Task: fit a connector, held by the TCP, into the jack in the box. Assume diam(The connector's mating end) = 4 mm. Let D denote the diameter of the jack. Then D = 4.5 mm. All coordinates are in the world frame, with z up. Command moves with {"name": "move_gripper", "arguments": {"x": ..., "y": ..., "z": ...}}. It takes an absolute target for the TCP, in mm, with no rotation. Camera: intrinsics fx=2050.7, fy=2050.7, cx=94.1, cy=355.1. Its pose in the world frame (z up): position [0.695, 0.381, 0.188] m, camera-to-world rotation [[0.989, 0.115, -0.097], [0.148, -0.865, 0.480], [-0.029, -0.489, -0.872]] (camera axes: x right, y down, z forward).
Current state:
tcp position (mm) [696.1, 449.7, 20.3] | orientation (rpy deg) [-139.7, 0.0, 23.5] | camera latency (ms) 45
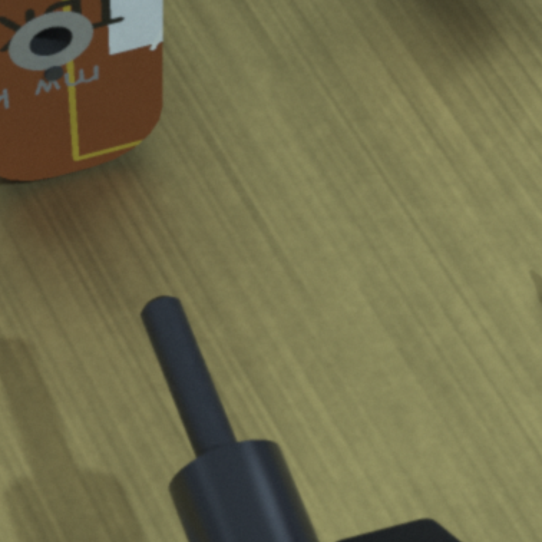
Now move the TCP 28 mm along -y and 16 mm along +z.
{"name": "move_gripper", "arguments": {"x": 696.1, "y": 421.7, "z": 36.3}}
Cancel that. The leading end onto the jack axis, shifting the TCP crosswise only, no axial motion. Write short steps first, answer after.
Now at [696.1, 449.7, 20.3]
Move by [-1.0, -0.5, 0.1]
x: 696.1 - 1.0 = 695.1
y: 449.7 - 0.5 = 449.2
z: 20.3 + 0.1 = 20.4
Final answer: {"name": "move_gripper", "arguments": {"x": 695.1, "y": 449.2, "z": 20.4}}
